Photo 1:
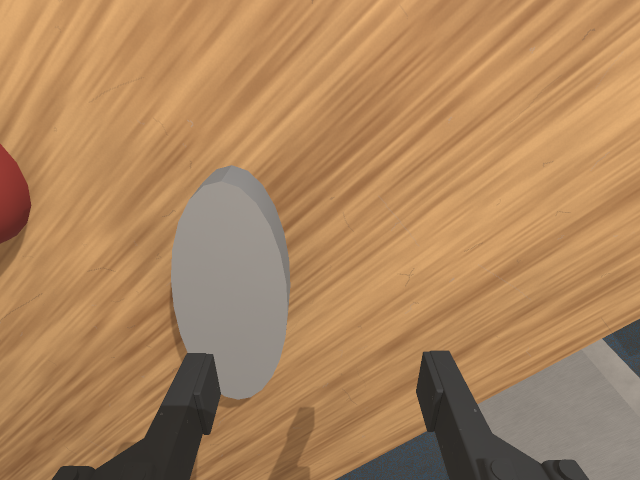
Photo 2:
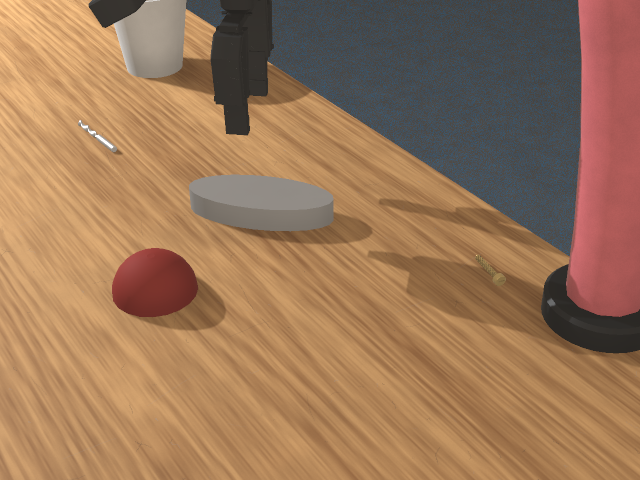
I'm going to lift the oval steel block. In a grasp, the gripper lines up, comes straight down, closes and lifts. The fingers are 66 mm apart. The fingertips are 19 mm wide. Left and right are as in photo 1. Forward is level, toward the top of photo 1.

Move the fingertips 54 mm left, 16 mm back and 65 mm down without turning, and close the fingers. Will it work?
No.

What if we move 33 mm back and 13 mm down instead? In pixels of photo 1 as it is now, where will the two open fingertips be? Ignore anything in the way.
[236, 404] and [400, 402]

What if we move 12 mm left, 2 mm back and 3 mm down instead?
[185, 370] and [380, 368]

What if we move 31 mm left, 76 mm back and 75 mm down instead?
[211, 363] and [320, 362]

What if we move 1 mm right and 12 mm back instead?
[225, 399] and [416, 397]

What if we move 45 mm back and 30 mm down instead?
[246, 390] and [389, 389]

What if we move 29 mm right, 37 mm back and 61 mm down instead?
[310, 329] and [435, 328]

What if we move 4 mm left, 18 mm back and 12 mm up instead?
[203, 443] and [407, 440]
